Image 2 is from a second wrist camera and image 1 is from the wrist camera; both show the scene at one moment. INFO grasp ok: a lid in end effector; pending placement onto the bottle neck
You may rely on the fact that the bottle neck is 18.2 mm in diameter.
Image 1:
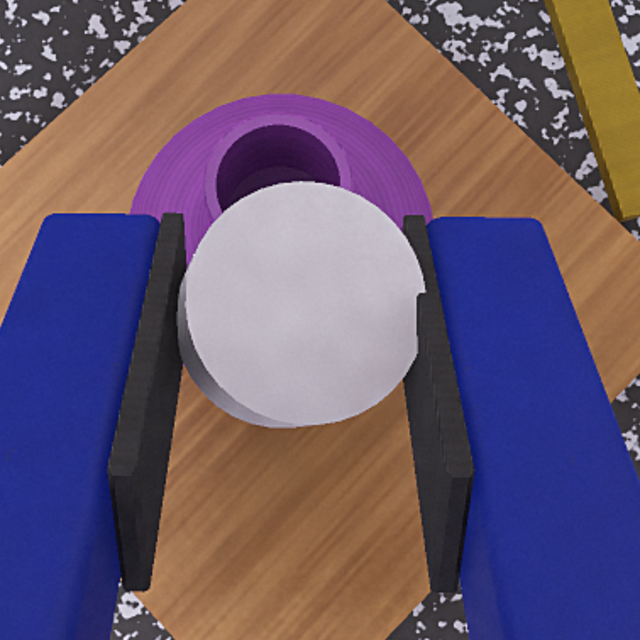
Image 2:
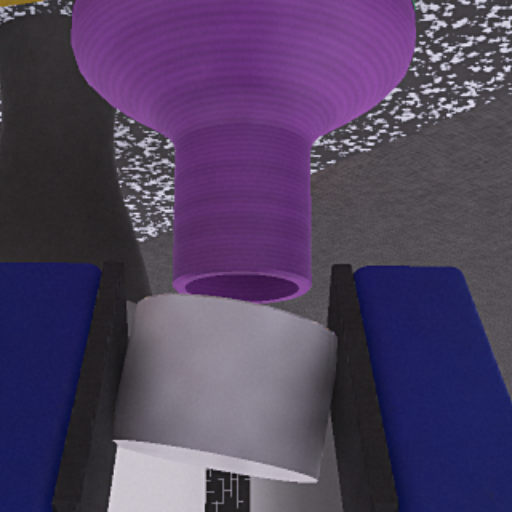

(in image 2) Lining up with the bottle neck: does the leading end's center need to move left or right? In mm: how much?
0 mm

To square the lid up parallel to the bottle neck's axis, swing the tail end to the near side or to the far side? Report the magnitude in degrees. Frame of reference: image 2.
far side, 0.5 degrees

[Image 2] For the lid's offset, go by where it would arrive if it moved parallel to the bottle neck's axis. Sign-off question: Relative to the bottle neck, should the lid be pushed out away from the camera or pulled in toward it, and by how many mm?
Out away from the camera, 17 mm

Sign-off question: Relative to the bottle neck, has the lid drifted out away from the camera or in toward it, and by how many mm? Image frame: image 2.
In toward the camera, 17 mm

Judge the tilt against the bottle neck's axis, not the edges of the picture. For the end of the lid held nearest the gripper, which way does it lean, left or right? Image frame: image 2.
left
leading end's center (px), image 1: [281, 320]
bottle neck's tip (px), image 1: [278, 184]
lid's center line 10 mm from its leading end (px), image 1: [298, 308]
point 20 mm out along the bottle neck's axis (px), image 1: [275, 132]
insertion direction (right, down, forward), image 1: [-0.01, 0.17, 0.98]
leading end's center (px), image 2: [238, 324]
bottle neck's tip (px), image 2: [241, 288]
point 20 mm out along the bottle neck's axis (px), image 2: [241, 442]
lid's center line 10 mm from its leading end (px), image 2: [221, 412]
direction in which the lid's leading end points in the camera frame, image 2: [0.18, -0.96, 0.22]
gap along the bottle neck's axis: 8 mm
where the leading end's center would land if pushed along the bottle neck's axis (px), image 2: [239, 251]
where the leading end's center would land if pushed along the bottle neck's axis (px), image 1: [281, 330]

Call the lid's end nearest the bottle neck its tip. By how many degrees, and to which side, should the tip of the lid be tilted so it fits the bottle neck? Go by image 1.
10.2° to the right

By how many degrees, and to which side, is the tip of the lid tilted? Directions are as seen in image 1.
10.2° to the left
